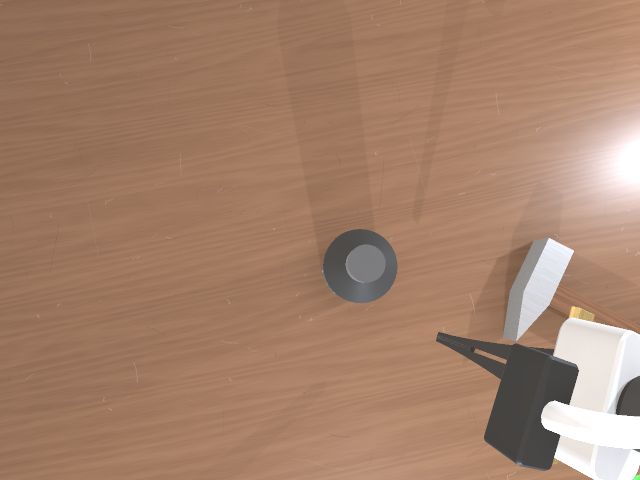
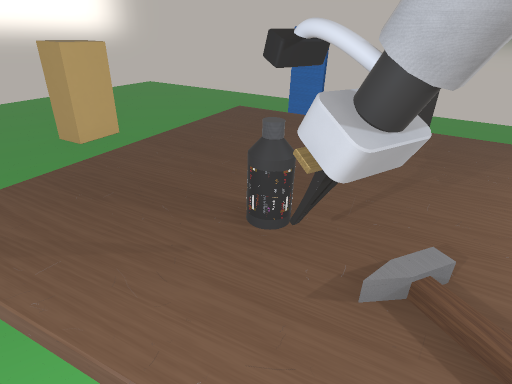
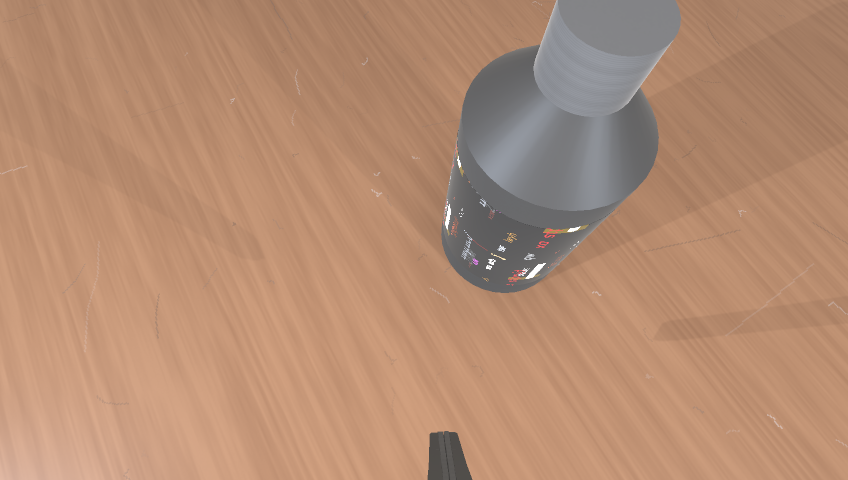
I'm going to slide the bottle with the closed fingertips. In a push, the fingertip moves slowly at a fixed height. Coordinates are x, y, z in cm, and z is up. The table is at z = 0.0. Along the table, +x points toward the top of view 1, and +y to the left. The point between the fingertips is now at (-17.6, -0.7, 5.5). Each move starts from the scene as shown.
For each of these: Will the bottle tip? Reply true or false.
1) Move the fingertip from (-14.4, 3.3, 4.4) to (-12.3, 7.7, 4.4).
false
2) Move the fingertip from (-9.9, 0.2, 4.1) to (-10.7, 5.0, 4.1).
false
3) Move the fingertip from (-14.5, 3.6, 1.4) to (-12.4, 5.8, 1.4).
false
